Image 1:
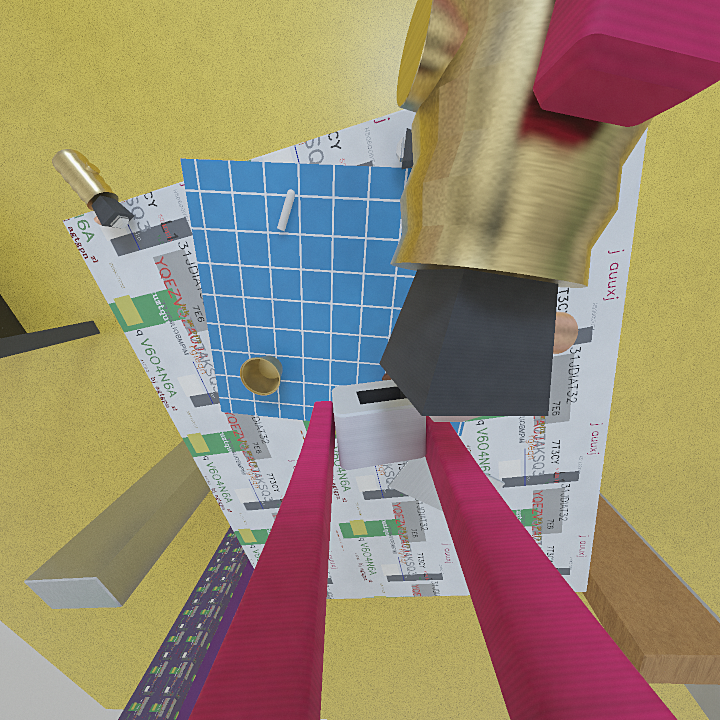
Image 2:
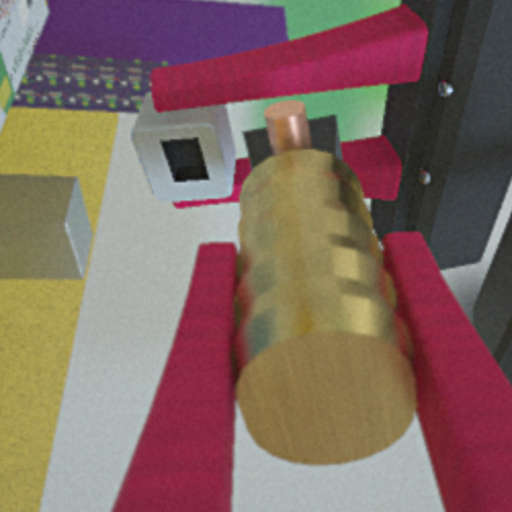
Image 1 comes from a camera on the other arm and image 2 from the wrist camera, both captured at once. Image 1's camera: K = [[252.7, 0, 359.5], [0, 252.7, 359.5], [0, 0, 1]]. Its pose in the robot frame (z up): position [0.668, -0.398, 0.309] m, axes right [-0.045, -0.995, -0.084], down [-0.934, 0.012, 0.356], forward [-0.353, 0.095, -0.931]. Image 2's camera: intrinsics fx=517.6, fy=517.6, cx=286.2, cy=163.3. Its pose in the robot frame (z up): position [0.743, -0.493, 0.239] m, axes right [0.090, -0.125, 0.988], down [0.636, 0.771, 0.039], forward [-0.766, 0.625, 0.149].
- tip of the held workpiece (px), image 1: (443, 416)
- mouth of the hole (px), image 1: (381, 394)
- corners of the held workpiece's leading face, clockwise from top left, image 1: (424, 410), (451, 411), (462, 421), (434, 422)
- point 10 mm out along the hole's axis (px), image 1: (379, 366)
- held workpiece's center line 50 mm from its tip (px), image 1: (517, 128)
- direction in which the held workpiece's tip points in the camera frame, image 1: [-0.13, 0.94, 0.30]
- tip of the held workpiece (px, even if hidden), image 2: (295, 151)
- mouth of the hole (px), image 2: (185, 160)
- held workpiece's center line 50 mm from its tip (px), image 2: (312, 283)
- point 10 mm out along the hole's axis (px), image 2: (180, 184)
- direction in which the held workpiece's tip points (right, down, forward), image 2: [-0.05, -0.50, 0.87]
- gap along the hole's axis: 8 mm
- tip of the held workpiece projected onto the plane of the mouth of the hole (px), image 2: (295, 134)
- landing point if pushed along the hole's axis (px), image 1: (442, 447)

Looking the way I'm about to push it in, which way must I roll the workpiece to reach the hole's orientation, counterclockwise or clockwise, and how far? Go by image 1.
Clockwise, 4°.

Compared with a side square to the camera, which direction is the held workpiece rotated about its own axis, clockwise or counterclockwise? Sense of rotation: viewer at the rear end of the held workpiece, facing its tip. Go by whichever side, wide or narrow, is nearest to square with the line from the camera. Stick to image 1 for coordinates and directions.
counterclockwise

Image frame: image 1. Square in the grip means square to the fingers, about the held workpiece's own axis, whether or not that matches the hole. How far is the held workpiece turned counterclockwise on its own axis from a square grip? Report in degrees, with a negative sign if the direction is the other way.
9

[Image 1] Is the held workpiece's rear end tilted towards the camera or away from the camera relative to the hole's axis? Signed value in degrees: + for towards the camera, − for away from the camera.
0

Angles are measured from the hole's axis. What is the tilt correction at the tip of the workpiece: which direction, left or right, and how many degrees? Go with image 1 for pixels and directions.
Right, 12°

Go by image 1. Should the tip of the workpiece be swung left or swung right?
It should be swung right.

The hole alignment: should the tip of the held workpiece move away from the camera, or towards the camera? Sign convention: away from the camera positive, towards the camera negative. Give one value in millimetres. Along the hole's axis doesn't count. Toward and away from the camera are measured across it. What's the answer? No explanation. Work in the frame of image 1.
29

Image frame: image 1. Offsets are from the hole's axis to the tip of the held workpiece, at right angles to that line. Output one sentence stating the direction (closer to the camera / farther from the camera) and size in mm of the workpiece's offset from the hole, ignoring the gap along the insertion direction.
The workpiece is 29 mm closer to the camera.

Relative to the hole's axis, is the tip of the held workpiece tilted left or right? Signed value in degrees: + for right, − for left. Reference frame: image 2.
-1

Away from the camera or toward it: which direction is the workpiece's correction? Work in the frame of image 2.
Away from the camera.

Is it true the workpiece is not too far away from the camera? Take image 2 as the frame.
Yes
